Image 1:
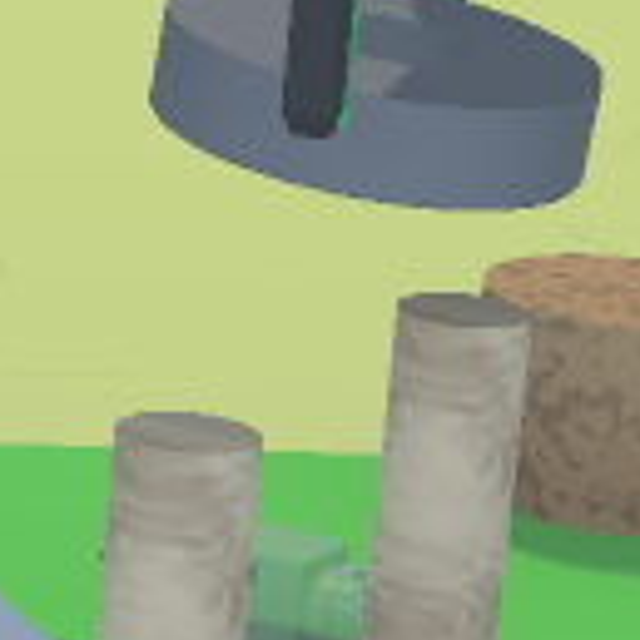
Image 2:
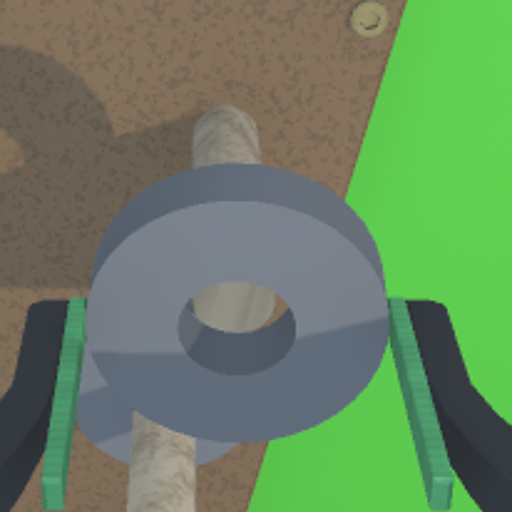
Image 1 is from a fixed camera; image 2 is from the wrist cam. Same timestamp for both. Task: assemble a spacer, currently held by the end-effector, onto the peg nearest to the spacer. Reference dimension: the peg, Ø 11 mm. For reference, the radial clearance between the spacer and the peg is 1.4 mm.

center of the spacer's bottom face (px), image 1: (366, 138)
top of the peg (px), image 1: (464, 310)
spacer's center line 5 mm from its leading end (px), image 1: (377, 79)
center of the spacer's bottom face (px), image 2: (237, 287)
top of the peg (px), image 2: (233, 300)
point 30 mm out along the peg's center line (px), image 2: (241, 434)
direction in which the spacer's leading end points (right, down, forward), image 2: [0.04, -0.58, 0.81]
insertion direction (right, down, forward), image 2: [0.00, -0.50, 0.87]
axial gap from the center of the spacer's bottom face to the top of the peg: 12.8 mm
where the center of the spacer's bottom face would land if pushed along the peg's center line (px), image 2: (234, 238)
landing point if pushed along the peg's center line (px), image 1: (350, 293)
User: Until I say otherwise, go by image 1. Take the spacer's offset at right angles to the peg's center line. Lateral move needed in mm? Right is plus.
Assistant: 9.2 mm
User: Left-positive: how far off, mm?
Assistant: 9.2 mm
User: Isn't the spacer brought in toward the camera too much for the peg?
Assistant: No
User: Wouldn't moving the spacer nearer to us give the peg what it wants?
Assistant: Yes
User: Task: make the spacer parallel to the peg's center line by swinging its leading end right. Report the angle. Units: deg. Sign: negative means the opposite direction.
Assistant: 5
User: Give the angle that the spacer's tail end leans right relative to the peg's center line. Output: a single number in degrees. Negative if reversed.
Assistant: 5
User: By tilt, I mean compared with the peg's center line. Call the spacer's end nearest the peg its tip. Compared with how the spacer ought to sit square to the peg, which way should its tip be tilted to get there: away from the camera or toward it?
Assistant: Toward it
